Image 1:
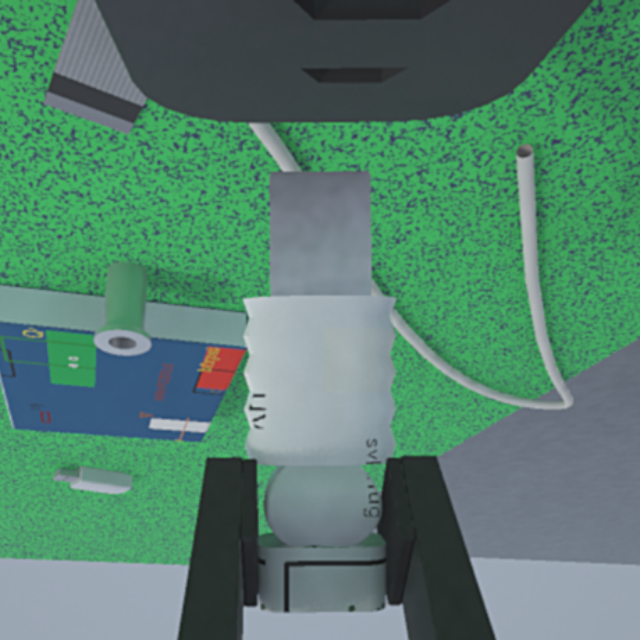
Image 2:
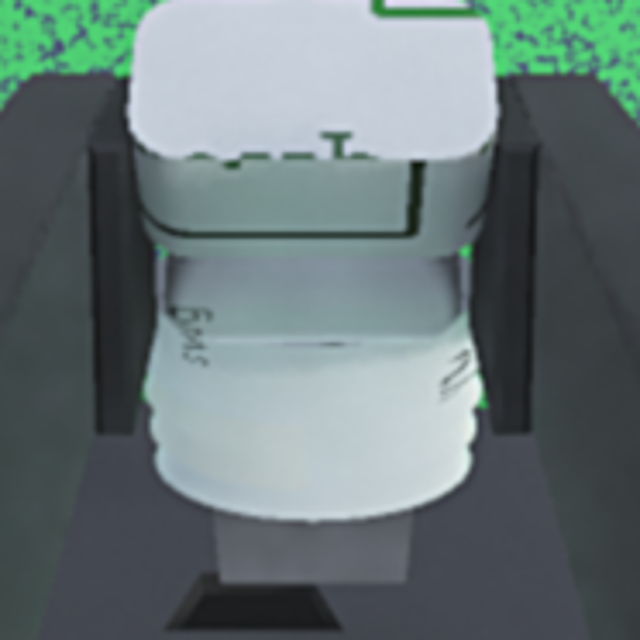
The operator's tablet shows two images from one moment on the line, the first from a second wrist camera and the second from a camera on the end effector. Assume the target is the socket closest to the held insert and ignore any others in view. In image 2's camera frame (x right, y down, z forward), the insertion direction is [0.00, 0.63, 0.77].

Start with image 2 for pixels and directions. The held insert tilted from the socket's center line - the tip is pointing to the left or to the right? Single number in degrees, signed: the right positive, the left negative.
0

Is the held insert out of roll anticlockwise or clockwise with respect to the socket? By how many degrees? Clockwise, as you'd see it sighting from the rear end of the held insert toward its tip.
0°

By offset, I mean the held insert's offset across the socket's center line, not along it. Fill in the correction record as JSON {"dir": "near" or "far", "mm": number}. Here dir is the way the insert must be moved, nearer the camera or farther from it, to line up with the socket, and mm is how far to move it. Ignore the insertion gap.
{"dir": "far", "mm": 3}

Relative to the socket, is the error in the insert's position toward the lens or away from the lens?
Toward the lens

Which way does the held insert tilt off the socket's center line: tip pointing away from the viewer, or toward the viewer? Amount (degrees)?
0°

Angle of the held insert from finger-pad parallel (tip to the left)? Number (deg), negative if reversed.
0
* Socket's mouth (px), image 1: [352, 75]
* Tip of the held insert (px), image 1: [319, 175]
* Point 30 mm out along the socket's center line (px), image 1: [352, 261]
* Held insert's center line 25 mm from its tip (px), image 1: [319, 331]
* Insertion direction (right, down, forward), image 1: [-0.01, -1.00, -0.06]
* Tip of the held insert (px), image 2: [313, 556]
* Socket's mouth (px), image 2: [254, 601]
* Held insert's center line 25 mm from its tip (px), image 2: [313, 427]
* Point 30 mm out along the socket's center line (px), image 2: [244, 465]
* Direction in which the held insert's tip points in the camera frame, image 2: [0.00, 0.63, 0.77]
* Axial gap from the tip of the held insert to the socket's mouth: 17 mm
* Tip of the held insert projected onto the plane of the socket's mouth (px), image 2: [313, 626]
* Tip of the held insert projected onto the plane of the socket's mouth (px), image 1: [318, 69]

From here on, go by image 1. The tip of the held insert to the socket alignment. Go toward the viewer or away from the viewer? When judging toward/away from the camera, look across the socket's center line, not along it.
Away

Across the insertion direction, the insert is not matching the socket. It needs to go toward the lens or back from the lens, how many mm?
Back from the lens, 3 mm.
